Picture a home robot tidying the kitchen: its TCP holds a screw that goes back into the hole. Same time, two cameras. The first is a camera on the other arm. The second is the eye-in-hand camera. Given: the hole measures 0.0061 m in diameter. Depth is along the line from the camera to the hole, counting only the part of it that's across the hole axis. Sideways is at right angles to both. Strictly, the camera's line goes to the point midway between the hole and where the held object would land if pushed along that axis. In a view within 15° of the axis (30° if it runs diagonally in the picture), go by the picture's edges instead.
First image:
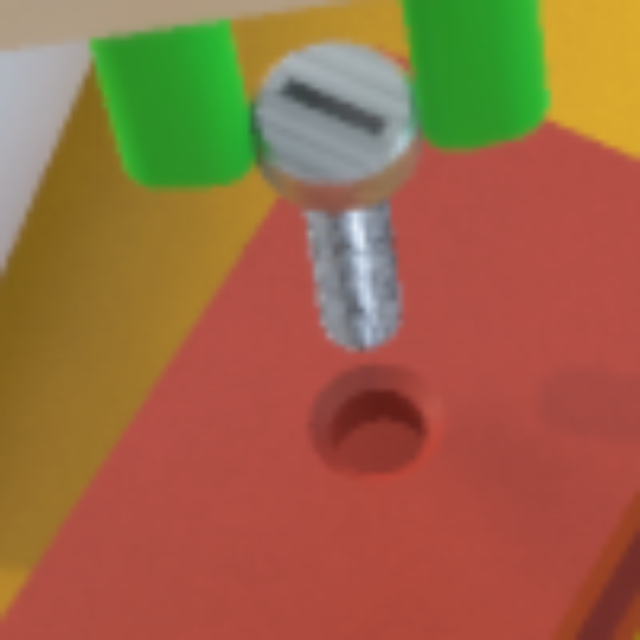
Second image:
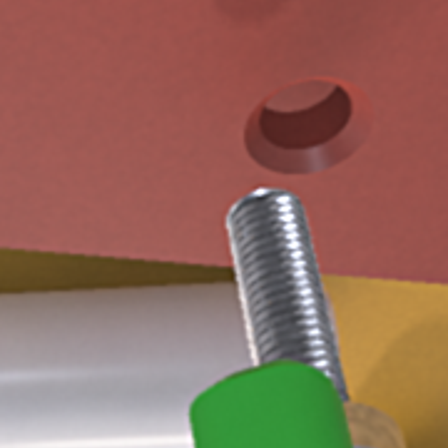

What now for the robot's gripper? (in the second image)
Move the screw 3.9 mm right and 0.6 mm toward the camera. Then slide it straight in.
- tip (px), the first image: [361, 317]
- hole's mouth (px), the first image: [376, 422]
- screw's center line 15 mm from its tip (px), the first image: [343, 183]
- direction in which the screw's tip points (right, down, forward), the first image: [0.03, 0.49, 0.87]
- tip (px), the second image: [264, 213]
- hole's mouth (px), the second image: [308, 127]
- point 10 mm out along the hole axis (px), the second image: [335, 235]
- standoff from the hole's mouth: 6.0 mm
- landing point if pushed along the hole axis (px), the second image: [251, 150]
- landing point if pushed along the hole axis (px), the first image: [368, 367]

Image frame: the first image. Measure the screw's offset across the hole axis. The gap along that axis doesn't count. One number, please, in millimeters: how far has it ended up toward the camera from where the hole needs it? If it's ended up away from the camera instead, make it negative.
-3.9 mm
